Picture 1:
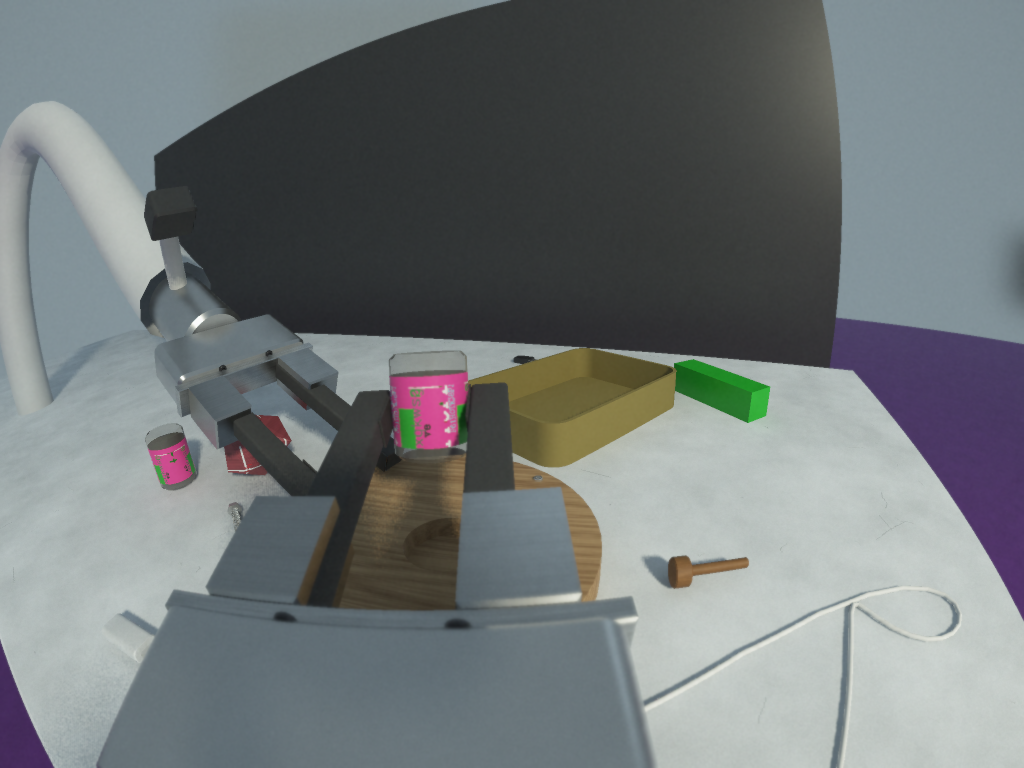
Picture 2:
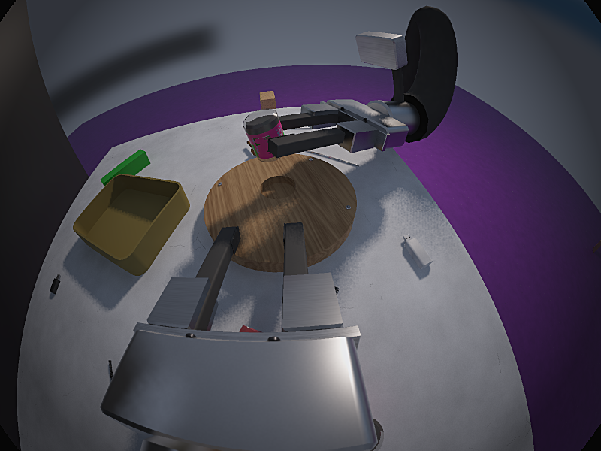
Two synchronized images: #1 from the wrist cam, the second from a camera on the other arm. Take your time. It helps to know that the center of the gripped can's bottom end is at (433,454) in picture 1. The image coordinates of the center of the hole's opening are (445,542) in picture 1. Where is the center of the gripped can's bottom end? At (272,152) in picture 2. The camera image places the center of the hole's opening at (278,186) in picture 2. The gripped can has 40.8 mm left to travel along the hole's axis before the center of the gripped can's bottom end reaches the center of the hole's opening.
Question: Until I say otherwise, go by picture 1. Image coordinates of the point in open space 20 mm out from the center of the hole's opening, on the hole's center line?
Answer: (440,503)
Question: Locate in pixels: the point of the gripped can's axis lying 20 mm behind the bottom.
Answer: (430,401)
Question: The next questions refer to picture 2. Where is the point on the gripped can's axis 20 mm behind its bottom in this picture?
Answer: (265,134)
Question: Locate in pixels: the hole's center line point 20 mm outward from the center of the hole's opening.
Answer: (276,170)
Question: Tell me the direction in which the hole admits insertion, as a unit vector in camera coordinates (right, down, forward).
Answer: [0.02, 0.65, 0.76]
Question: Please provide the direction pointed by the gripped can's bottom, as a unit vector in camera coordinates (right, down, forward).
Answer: [0.21, 0.54, 0.82]
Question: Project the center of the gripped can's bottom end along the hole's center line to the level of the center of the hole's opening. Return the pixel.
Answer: (276,187)
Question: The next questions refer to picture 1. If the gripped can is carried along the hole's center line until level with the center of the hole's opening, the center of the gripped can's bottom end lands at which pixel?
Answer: (445,540)
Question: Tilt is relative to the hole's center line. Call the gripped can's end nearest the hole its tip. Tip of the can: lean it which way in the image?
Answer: Right
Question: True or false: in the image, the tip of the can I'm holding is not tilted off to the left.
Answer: False
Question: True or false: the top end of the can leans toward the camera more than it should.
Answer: False
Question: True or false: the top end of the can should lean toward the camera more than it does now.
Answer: True
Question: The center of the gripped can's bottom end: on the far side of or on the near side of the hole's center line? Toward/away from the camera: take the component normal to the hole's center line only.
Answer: Far side
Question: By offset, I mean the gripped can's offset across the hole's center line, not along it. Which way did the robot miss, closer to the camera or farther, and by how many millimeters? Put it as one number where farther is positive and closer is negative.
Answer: +1.6 mm
